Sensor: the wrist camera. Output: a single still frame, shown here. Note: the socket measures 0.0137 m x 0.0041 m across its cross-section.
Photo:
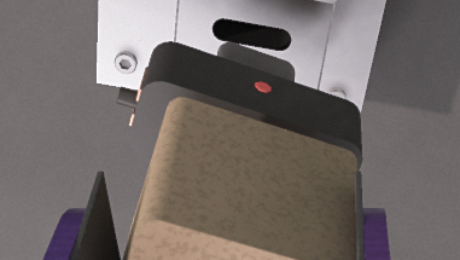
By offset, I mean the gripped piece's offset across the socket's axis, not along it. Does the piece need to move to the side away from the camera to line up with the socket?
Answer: No

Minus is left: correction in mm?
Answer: -1.6 mm

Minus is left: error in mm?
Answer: 1.6 mm

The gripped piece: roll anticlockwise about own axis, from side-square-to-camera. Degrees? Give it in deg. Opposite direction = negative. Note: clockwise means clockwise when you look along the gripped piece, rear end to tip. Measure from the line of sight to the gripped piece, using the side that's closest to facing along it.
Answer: -12

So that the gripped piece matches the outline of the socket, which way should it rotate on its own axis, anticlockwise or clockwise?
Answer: Anticlockwise

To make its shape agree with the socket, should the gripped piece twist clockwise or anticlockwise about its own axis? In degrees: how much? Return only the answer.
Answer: 11 degrees anticlockwise

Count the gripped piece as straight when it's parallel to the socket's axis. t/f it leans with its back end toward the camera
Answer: false

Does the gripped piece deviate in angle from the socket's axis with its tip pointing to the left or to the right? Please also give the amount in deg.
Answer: 1 degree left

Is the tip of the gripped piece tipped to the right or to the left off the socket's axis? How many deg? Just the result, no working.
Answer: 1 degree left

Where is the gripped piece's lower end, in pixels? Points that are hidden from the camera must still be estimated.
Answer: (256, 60)

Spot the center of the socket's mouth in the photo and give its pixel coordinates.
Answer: (251, 34)

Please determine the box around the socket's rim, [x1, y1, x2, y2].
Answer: [212, 18, 291, 50]

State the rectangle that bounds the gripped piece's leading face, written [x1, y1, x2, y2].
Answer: [219, 42, 293, 78]

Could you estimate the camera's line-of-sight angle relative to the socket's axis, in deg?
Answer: 24

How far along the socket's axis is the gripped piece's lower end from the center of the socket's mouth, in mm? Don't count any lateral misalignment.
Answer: 7.8 mm

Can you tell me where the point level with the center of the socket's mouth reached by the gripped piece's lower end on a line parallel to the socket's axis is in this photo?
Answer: (260, 40)

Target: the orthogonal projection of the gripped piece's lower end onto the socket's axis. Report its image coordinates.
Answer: (248, 54)
